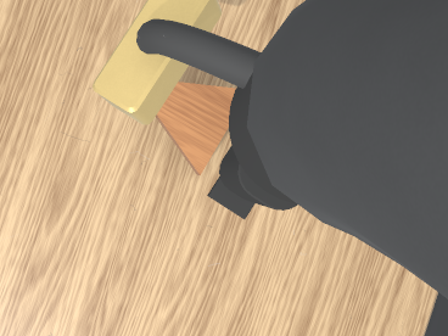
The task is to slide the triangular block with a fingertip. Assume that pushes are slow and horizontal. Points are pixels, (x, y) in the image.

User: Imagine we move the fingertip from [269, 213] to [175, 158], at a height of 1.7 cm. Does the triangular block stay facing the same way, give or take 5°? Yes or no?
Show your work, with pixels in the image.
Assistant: In the image, it goes mostly left.
The center of mass is at [191, 115].
The push's line passes below the center of mass.
Pushing left, below the center of mass, turns it clockwise.
Answer: No
